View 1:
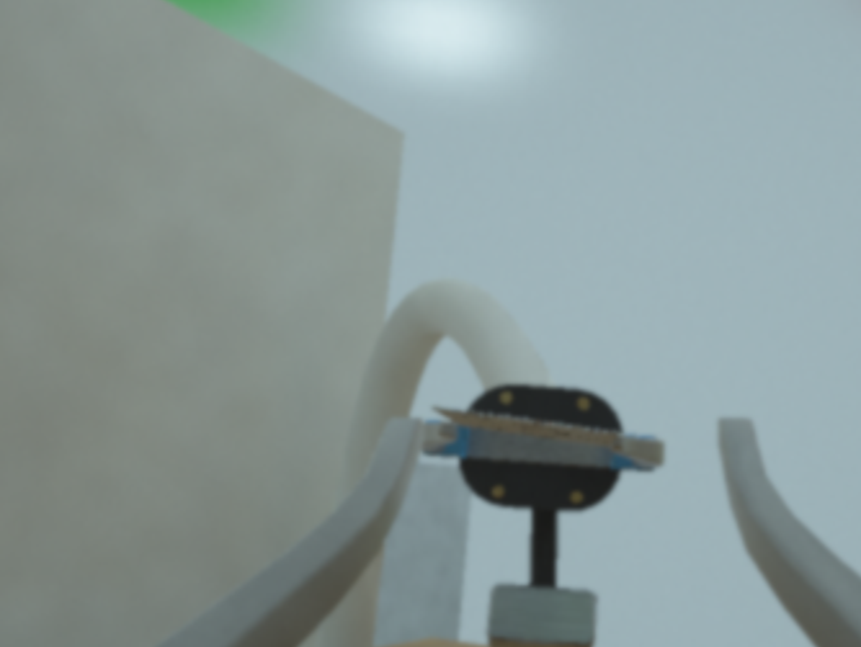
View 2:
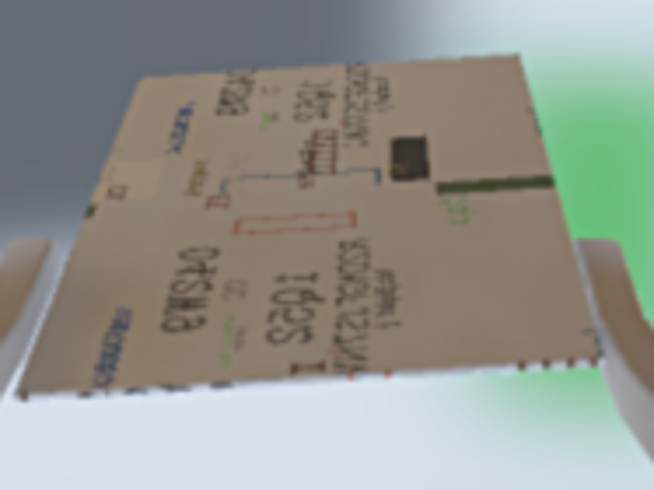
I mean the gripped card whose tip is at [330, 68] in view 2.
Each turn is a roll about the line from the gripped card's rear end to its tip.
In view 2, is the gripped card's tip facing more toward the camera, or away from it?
away

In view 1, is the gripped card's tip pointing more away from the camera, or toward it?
toward

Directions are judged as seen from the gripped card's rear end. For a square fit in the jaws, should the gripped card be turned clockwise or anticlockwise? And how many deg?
clockwise, 4°

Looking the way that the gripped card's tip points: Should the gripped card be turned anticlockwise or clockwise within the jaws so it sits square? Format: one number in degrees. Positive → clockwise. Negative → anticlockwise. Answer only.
4

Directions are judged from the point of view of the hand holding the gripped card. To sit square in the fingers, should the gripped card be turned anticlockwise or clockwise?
clockwise
